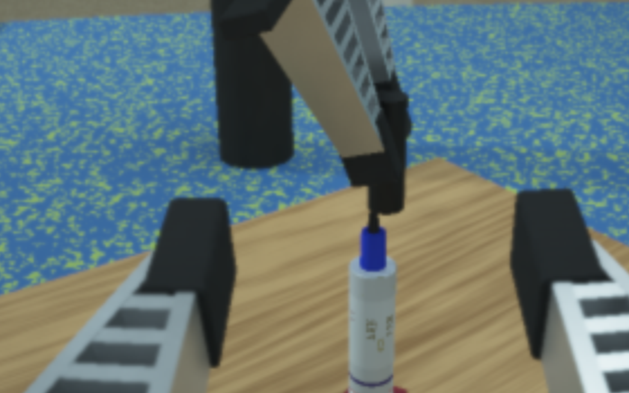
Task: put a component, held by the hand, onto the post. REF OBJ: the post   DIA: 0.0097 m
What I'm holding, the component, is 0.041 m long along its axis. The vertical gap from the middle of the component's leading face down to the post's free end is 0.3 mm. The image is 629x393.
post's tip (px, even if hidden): (373, 207)
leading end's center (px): (385, 207)
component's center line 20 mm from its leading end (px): (387, 154)
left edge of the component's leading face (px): (367, 206)
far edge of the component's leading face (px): (385, 199)
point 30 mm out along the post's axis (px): (374, 127)
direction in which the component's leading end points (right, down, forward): [-0.02, 0.95, 0.30]
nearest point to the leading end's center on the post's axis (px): (373, 206)
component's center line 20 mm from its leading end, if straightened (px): (386, 154)
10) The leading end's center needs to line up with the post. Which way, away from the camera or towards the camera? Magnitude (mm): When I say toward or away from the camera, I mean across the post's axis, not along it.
0.6 mm away
